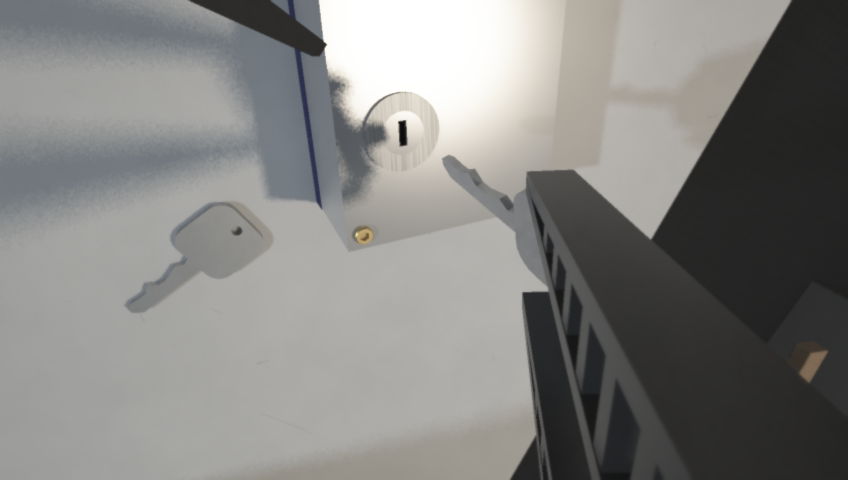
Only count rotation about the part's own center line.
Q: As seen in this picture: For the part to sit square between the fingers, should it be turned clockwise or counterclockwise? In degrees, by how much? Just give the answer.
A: Clockwise, 14°

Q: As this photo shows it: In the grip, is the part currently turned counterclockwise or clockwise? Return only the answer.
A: Counterclockwise
